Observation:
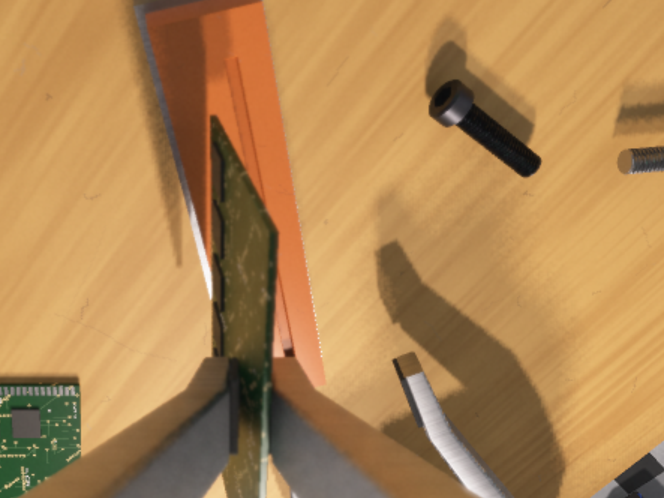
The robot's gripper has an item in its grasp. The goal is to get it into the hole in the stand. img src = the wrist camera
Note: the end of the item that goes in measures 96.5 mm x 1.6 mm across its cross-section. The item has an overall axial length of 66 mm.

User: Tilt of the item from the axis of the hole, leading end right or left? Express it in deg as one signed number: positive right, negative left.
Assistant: -3

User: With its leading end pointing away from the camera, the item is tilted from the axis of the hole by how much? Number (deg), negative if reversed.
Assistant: 1

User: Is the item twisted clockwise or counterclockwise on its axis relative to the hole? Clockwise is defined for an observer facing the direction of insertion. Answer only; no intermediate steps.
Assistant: clockwise

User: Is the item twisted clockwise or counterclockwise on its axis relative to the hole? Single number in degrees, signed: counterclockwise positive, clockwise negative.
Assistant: -12
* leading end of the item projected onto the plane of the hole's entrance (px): (210, 276)
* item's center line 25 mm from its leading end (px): (229, 343)
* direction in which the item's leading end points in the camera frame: [-0.19, -0.52, 0.84]
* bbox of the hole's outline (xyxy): [225, 61, 297, 371]
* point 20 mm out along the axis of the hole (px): (279, 274)

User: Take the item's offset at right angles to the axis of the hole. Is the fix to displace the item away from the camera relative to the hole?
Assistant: No

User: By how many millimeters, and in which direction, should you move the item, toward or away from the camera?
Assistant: 6.9 mm toward the camera
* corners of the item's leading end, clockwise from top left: (209, 124), (216, 124), (216, 422), (211, 423)
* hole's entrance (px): (266, 237)
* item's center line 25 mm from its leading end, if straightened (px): (224, 346)
